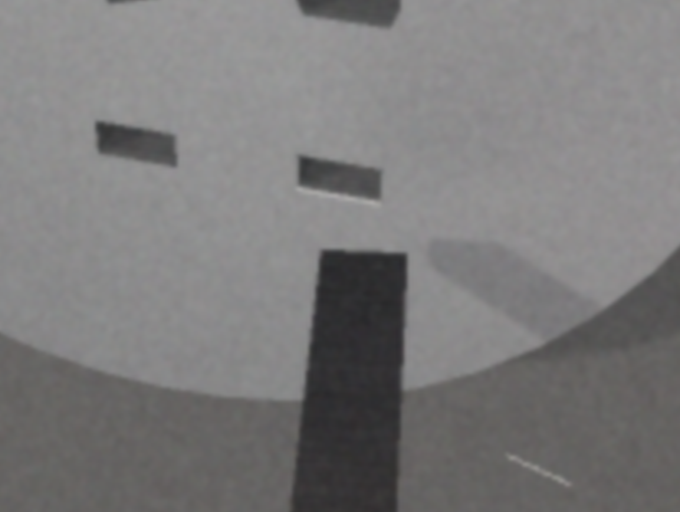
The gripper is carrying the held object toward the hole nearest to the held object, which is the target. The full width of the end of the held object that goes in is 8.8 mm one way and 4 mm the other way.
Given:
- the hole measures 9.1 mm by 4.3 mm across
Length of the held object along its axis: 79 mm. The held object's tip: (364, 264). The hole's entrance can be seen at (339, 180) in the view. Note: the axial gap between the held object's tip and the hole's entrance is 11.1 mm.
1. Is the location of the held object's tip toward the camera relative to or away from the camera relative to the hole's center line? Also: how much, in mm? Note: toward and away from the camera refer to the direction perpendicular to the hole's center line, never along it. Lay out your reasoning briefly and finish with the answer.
Tip at (364, 264), hole at (339, 180)
Gap along the axis ≈ 11.1 mm
Pushed straight in, it lands at (387, 200)
Its miss has a component of 1.0 px away from the camera
Scale that way ≈ 7.27 px/mm
Offset = 1.0 / 7.27 = 0.1 mm
So: away, 0.1 mm
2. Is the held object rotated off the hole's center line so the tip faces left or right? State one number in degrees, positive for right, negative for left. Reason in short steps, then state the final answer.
Tip at (364, 264)
20 mm back along its center line: (352, 409)
If it were straight, that would be at (314, 400)
The difference has a component of 38.8 px right
At about 10.97 px/mm, that's 38.8 / 10.97 = 3.5 mm
Its back end leans asin(3.5 / 20) = 10° that way, so its tip points left
So: -10
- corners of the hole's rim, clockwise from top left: (298, 156), (381, 171), (379, 203), (297, 188)
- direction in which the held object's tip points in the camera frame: [0.06, -0.67, 0.74]
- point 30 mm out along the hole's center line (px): (260, 368)
